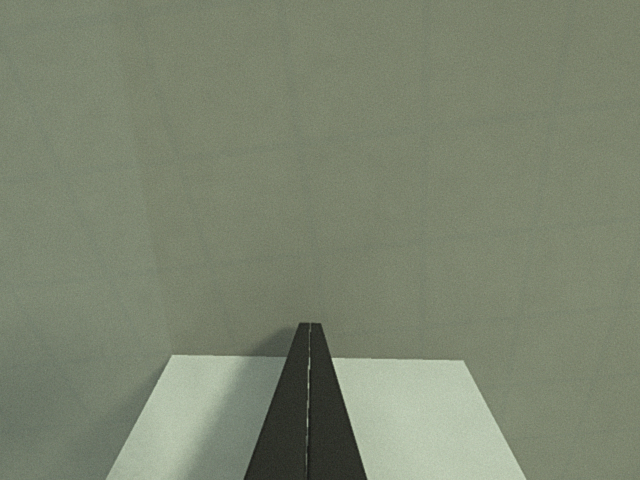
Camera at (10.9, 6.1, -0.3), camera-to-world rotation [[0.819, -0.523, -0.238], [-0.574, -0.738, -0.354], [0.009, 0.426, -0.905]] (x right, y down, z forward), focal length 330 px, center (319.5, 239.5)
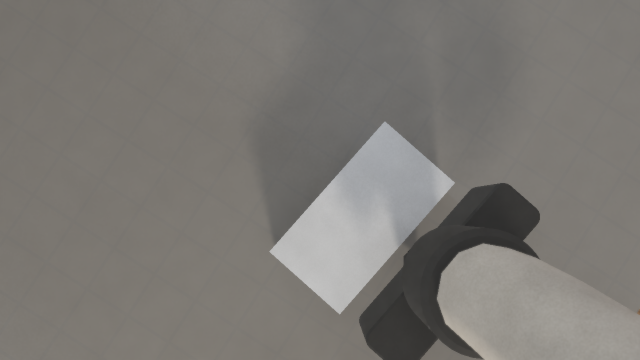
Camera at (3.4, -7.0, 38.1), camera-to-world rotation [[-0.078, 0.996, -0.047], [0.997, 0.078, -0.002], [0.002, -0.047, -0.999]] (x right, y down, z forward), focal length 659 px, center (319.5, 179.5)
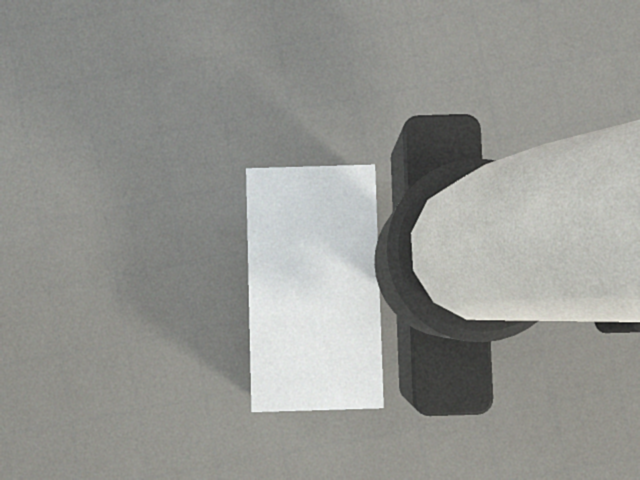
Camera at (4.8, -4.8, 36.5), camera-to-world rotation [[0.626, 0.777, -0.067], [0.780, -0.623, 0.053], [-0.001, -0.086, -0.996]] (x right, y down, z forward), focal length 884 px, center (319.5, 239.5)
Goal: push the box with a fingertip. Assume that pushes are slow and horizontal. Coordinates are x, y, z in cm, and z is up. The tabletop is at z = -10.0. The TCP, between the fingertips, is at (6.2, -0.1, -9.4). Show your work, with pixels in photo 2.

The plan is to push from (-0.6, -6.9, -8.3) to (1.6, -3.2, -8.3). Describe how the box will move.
Center of mass: (359, 216)
Path: (325, 154) to (374, 189)
Looking along the push, its line passes 2.2 cm left of the center of mass.
Pushing on the left turns it clockwise.
Answer: It slides, and turns clockwise by about 20° (seen from above).
